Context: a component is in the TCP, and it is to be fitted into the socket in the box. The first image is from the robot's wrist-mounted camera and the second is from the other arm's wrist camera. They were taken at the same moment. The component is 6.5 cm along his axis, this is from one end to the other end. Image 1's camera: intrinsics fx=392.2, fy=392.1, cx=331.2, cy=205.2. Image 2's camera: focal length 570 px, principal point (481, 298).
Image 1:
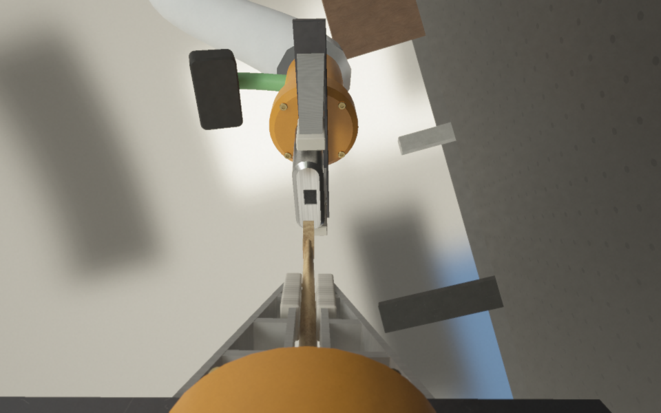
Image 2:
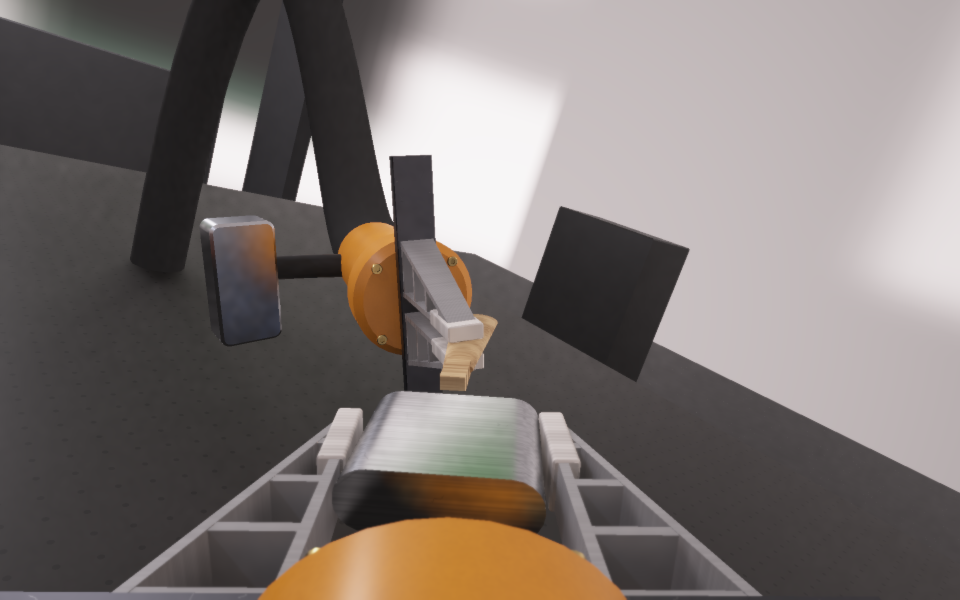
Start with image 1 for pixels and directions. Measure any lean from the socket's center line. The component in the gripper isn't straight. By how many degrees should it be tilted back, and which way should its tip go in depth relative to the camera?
2.0°, tip away from the camera
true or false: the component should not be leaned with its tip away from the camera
false
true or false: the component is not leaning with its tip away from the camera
true
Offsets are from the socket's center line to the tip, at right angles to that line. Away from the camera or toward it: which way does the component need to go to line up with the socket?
away
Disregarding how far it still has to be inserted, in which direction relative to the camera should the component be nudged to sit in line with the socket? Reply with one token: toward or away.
away
